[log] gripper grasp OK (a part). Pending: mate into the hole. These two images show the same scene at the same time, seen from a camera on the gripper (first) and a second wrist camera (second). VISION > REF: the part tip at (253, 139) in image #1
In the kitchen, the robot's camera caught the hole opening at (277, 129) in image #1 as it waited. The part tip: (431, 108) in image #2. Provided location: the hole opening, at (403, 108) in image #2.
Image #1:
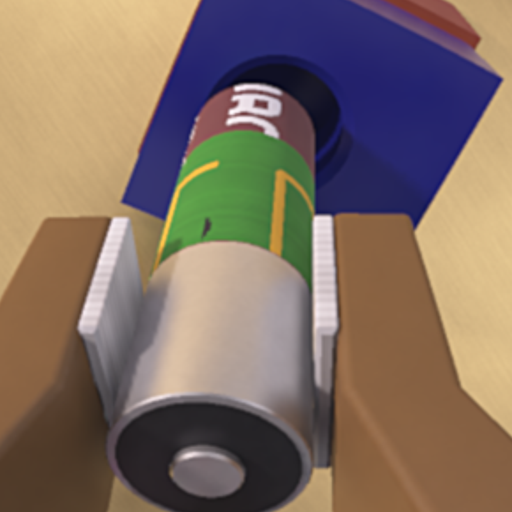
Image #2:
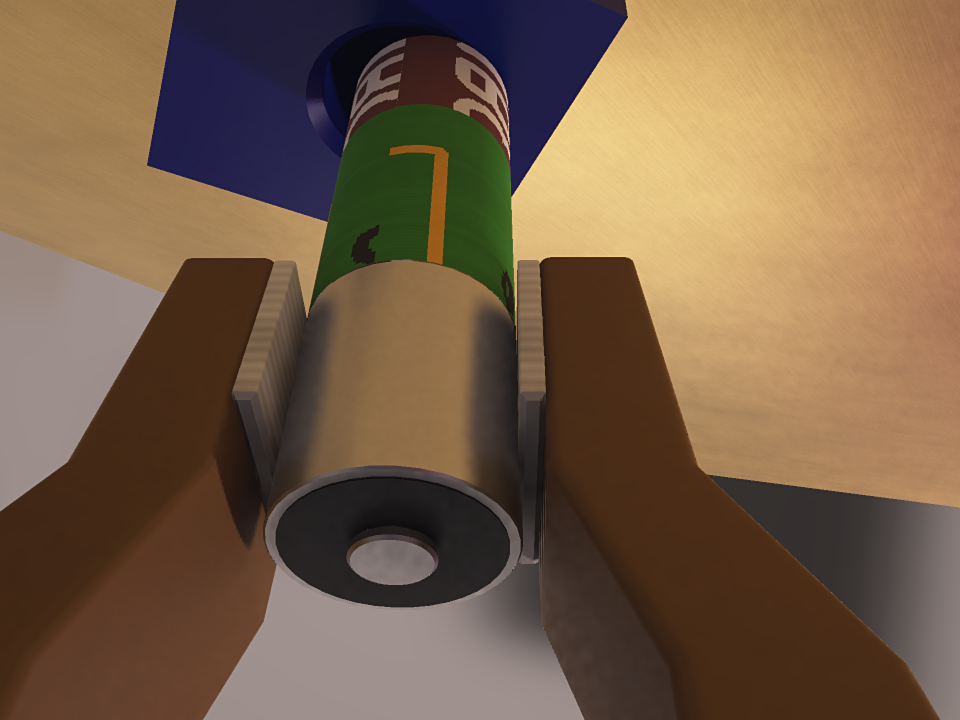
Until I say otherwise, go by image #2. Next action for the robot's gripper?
Tilt the part's tail end 8.4° away from the viewer, pivoting on its tip. Move the part 3.8 mm to the left and 1.8 mm away from the viewer. Then push it straight in.
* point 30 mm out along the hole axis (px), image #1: (271, 196)
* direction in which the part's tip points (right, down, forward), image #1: [0.04, -0.64, 0.77]
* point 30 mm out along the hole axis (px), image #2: (386, 268)
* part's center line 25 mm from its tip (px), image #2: (422, 216)
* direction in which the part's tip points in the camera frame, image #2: [0.01, -0.71, 0.70]
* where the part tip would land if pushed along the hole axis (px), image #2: (432, 100)
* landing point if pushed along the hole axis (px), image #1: (254, 136)
